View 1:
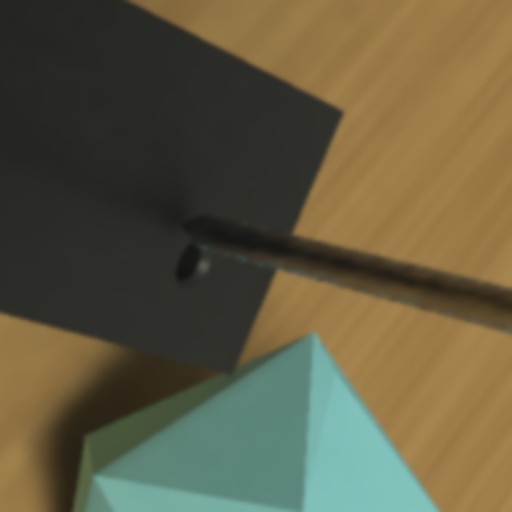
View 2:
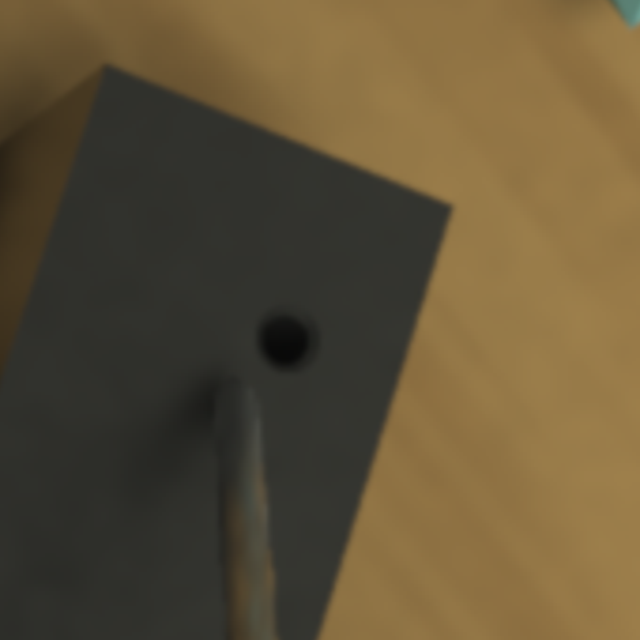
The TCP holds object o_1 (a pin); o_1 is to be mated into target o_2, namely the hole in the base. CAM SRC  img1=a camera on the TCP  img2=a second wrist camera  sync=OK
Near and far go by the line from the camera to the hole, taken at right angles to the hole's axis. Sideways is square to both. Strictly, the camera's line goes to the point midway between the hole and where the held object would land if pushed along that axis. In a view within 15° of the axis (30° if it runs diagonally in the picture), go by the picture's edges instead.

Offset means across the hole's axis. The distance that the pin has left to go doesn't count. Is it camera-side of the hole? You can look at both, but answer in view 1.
Yes.
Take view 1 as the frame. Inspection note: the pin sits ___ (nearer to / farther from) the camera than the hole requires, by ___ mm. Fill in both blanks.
Nearer to, 4 mm
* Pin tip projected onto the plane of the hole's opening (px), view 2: (232, 380)
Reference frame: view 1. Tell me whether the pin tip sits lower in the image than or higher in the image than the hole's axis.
Higher
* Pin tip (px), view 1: (184, 225)
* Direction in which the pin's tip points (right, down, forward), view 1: [-0.53, -0.03, 0.85]
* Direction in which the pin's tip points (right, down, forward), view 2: [-0.07, -0.41, 0.91]
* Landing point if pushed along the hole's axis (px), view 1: (181, 224)
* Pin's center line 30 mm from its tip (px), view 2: (248, 591)
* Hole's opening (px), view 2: (287, 339)
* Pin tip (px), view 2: (233, 380)
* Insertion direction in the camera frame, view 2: [-0.34, 0.05, 0.94]
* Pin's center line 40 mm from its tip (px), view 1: (464, 298)
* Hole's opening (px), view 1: (193, 264)
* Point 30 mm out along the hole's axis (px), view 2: (473, 269)
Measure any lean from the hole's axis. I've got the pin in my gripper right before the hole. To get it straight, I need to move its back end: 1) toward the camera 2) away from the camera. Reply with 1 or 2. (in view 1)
2
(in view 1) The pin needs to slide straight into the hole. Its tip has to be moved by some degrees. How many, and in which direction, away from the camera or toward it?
31 degrees, toward the camera.
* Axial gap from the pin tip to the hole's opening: 0 mm
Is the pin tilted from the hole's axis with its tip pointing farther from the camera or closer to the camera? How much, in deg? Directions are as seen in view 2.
Farther, 25°
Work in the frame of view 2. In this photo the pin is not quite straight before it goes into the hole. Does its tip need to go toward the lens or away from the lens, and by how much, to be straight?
Toward the lens, 25°
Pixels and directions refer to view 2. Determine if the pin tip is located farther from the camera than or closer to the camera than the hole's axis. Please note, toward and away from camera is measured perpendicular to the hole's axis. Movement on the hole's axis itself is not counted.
Closer
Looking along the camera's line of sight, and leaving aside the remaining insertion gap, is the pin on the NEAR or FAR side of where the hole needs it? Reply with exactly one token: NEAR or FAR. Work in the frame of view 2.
NEAR
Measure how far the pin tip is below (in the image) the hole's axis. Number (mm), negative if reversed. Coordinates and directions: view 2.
1
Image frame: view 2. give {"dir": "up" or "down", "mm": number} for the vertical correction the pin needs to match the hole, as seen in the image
{"dir": "up", "mm": 1}
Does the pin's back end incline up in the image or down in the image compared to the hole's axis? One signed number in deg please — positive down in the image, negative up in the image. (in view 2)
20
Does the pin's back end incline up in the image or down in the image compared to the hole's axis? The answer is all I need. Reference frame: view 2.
Down
